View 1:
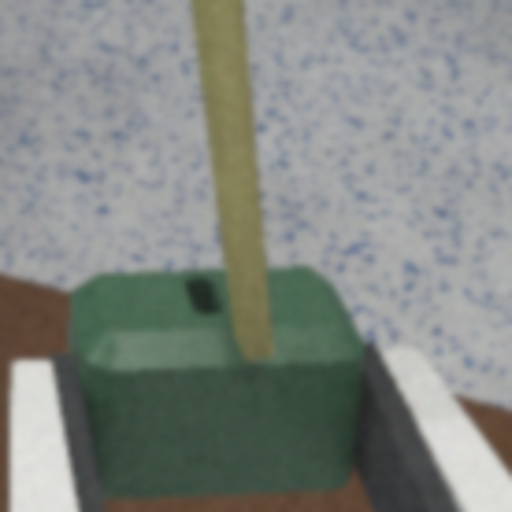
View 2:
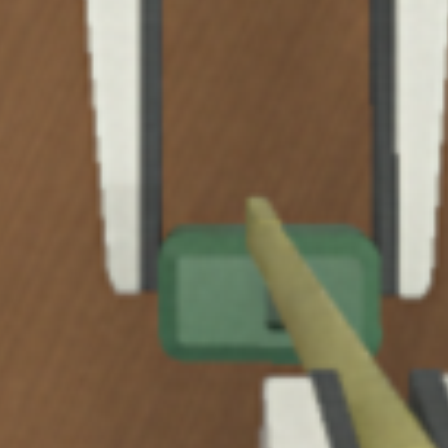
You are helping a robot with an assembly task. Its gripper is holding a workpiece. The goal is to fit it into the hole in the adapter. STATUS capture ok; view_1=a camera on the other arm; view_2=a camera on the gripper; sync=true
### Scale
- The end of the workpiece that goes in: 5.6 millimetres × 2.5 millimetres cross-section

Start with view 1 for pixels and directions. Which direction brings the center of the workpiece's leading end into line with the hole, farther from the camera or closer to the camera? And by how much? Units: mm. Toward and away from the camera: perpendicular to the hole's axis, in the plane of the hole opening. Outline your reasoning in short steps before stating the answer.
Tip at [254, 345], hole at [203, 296]
Gap along the axis ≈ 0.8 mm
Pushed straight in, it lands at [253, 353]
Its miss has a component of 52.6 px closer to the camera
Scale that way ≈ 6.28 px/mm
Offset = 52.6 / 6.28 = 8.4 mm
Answer: Farther, 8.4 mm
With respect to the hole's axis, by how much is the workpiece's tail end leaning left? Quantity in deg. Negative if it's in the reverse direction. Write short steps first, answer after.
Tip at [254, 345]
20 mm back along its center line: [229, 121]
If it were straight, that would be at [268, 132]
The difference has a component of 39.4 px left
At about 12.65 px/mm, that's 39.4 / 12.65 = 3.1 mm
Its tail end leans asin(3.1 / 20) = 9° that way, so its tip points right
Answer: +9
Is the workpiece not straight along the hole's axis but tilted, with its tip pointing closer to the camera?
Yes
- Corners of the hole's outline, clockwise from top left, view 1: [182, 279], [211, 278], [225, 313], [194, 314]
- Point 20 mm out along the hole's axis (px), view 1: [214, 94]
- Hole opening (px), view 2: [278, 304]
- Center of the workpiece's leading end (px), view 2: [255, 222]
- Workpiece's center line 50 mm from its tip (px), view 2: [335, 363]
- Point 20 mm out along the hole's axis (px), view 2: [282, 330]
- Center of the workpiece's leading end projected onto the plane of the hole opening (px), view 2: [255, 221]
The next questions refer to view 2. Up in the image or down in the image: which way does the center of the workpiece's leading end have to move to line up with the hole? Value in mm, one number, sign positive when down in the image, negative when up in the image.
+9.2
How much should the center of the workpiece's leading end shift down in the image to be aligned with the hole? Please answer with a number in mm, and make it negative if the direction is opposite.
+9.2
